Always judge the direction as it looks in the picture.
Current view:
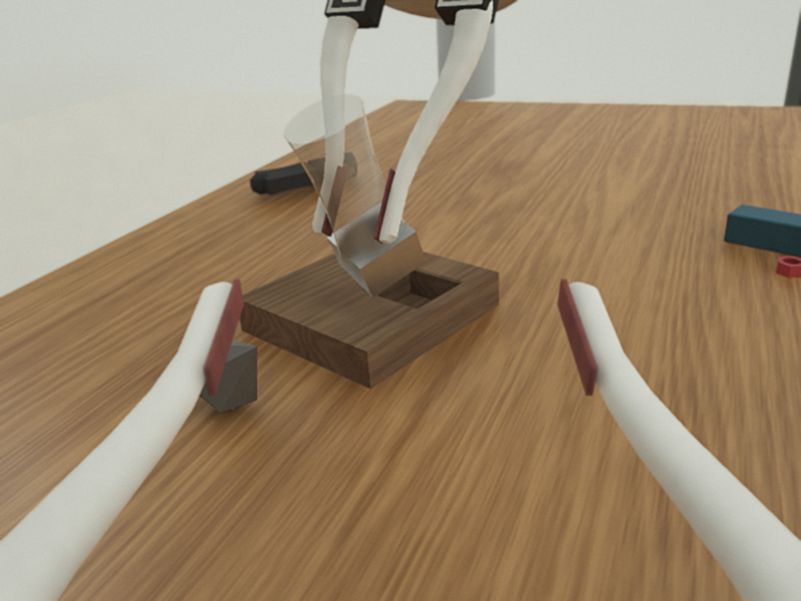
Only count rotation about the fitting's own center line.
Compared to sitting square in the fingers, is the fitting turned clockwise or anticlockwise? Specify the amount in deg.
32° clockwise
